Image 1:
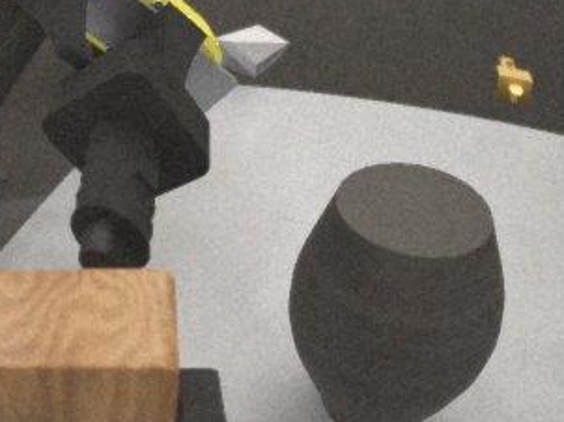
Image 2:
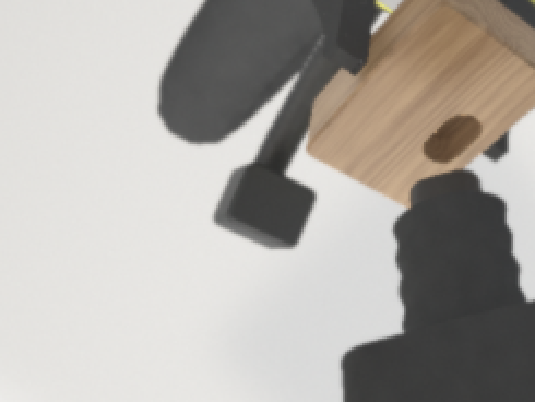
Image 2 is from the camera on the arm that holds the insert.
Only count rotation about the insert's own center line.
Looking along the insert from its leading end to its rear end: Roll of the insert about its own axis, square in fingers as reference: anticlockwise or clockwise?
clockwise
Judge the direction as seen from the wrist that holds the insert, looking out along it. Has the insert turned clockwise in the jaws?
no
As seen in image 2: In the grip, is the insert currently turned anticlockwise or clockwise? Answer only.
anticlockwise
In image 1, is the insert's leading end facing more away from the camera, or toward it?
toward
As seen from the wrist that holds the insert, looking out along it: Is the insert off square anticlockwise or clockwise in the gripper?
anticlockwise
